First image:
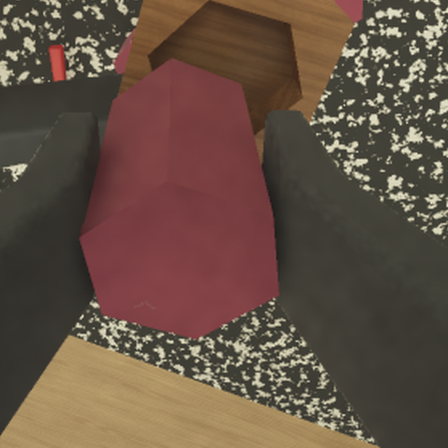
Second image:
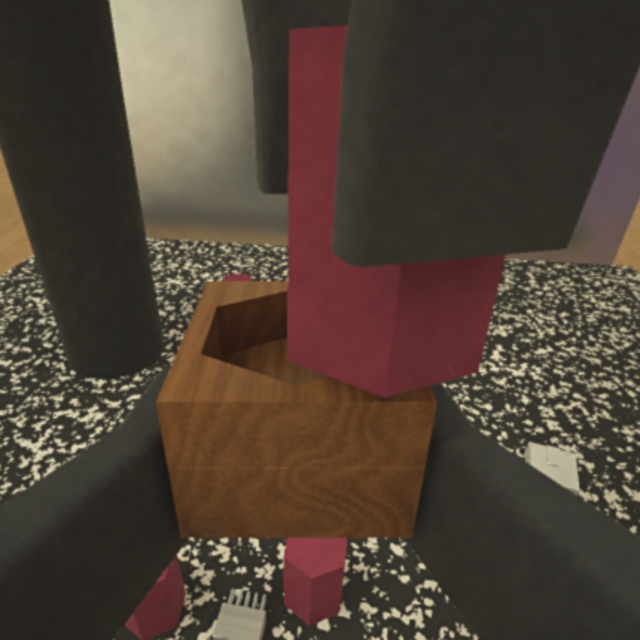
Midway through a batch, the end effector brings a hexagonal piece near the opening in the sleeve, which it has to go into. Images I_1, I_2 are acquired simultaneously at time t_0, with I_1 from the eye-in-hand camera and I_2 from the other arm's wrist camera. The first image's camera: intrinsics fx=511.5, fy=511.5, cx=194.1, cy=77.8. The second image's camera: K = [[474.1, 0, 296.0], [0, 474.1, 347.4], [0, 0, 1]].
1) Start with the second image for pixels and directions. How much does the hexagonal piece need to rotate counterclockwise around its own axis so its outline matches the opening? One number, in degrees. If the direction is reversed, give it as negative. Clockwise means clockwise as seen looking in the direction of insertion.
6

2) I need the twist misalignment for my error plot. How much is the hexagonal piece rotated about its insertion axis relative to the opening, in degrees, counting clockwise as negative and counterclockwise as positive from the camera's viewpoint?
-6°

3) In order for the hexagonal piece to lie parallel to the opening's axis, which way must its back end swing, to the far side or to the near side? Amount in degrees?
Near side, 1°

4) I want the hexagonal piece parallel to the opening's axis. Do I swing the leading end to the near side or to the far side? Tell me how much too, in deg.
Far side, 1°

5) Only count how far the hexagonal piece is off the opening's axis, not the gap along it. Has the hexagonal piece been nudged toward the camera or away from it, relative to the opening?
Toward it
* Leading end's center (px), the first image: [182, 123]
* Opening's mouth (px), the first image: [226, 77]
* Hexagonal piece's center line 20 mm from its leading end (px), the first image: [182, 190]
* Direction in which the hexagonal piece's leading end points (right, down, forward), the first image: [-0.03, -0.44, 0.90]
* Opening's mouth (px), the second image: [296, 328]
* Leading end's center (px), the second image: [378, 341]
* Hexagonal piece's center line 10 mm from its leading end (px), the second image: [386, 273]
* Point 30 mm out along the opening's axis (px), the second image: [296, 105]
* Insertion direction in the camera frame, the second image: [0.00, 0.86, 0.50]
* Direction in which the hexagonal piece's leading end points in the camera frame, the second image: [-0.02, 0.88, 0.48]
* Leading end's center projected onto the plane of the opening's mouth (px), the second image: [378, 345]
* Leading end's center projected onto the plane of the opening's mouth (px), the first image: [182, 121]

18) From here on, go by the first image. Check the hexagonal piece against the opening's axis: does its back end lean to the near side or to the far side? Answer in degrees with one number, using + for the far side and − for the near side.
1
